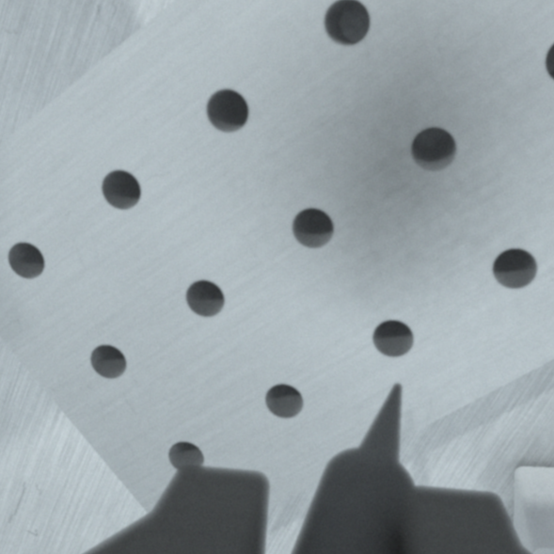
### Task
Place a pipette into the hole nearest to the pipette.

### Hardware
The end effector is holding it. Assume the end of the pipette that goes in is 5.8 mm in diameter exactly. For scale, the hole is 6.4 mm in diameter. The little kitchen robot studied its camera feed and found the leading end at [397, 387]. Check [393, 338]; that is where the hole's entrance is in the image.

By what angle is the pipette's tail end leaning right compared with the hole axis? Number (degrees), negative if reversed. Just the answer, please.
-7
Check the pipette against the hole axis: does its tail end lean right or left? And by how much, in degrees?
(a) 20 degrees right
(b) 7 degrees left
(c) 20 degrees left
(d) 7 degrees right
b
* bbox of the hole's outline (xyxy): [372, 319, 413, 357]
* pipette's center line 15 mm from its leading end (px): [377, 458]
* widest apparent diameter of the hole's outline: 41 px
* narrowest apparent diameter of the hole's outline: 37 px
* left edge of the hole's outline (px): [372, 336]
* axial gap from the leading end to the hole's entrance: 0.0142 m
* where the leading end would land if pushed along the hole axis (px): [400, 336]
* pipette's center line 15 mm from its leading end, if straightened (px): [394, 461]
